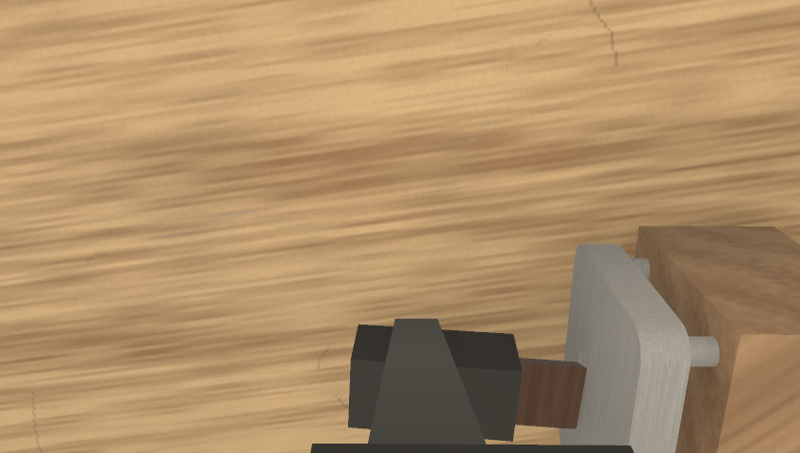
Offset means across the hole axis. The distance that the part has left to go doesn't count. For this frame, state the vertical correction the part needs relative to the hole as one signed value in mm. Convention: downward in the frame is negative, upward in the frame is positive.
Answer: +1.7 mm

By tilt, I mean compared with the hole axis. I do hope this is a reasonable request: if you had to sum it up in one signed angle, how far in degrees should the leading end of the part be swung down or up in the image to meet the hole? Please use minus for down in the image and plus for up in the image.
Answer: +4°

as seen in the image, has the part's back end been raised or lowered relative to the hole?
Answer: it's been raised.
